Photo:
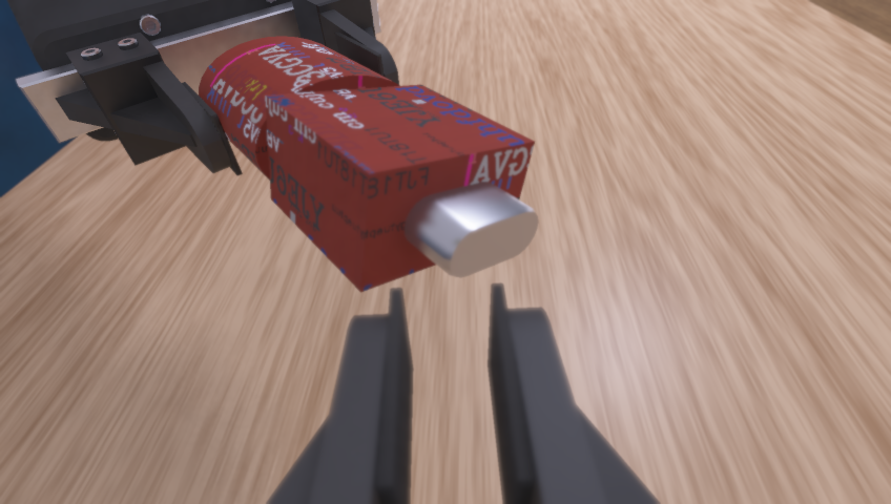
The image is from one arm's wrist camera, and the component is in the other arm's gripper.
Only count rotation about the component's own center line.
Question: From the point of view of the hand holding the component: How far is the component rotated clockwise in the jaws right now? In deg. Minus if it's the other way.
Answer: -16
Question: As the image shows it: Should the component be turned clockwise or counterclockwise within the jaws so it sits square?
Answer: counterclockwise
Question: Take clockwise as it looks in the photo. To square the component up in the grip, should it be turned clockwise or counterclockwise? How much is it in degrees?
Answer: 16° counterclockwise
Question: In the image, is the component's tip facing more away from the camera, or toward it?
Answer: toward
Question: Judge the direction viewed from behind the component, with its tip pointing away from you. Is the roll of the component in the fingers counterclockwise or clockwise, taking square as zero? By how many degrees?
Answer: 16° counterclockwise
